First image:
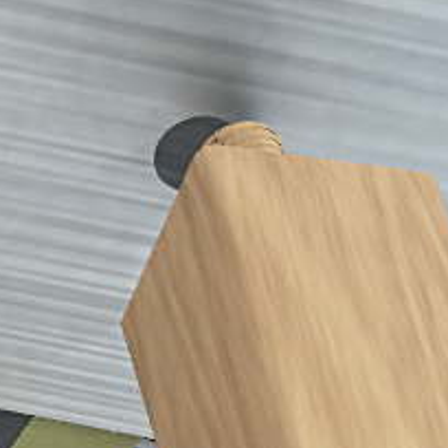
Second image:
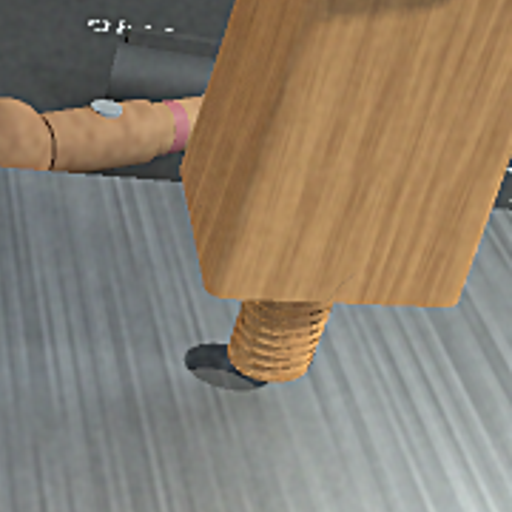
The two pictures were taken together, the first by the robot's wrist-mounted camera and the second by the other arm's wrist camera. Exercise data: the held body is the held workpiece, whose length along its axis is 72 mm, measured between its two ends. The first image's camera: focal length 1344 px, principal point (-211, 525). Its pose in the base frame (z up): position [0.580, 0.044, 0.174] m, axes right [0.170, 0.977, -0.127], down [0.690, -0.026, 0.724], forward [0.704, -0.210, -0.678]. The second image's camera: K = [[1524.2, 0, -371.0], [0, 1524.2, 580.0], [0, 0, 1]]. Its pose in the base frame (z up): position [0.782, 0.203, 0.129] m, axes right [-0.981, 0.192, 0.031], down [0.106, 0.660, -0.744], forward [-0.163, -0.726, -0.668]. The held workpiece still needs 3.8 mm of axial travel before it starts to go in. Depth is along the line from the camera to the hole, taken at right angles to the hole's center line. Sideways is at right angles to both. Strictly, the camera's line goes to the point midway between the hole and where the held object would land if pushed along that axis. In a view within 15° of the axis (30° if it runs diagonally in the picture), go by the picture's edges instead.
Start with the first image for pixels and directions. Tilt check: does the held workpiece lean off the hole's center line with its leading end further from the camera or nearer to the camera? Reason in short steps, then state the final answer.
If it were straight, the held workpiece would be seen about 32° from end-on
It's seen about 39° from end-on
Its tail end leans 39 - 32 = 7° further from the camera, so its leading end points nearer to the camera
Answer: nearer

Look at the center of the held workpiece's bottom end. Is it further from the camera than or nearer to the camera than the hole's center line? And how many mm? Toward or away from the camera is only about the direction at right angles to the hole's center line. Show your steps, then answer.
The first image: leading end at (238, 154), hole at (198, 155)
The second image: leading end at (267, 358), hole at (227, 366)
Let g be the gap along the axis, d the offset away from the first image's camera, and s the offset to the right in the first image
s ≈ 4.5 mm
In the first image it looks 1.0 mm out along the axis: 0.53 g + 0.85 d - 0.02 s = 1.0
In the second image it looks 2.2 mm out along the axis: 0.86 g - 0.38 d - 0.34 s = 2.2
Solving: g = 3.8 mm, d = -1.1 mm
Answer: nearer, 1.1 mm

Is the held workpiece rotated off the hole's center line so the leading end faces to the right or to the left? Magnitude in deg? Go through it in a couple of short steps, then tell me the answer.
Leading end at (238, 154)
30 mm back along its center line: (292, 328)
If it were straight, that would be at (266, 309)
The difference has a component of 22.6 px to the right
At about 10.2 px/mm, that's 22.6 / 10.2 = 2.2 mm
Its tail end leans asin(2.2 / 30) = 4° that way, so its leading end points to the left
Answer: left, 4°

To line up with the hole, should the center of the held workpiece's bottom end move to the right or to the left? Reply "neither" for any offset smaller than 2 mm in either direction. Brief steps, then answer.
Leading end at (238, 154), hole at (198, 155)
Gap along the axis ≈ 3.8 mm
Pushed straight in, it lands at (235, 137)
Its miss has a component of 39.2 px to the right
Scale that way ≈ 8.7 px/mm
Offset = 39.2 / 8.7 = 4.5 mm
Answer: left
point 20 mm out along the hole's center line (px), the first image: (212, 250)
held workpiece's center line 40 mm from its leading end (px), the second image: (371, 57)
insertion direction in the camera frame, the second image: [-0.03, 0.74, 0.67]
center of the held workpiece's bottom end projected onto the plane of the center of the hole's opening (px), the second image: (258, 384)

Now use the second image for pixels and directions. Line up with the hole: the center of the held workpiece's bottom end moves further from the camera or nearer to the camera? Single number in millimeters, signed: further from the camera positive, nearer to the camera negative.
2.1

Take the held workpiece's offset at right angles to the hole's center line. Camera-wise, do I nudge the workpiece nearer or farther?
farther

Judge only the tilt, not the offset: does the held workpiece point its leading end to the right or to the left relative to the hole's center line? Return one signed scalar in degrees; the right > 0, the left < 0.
1
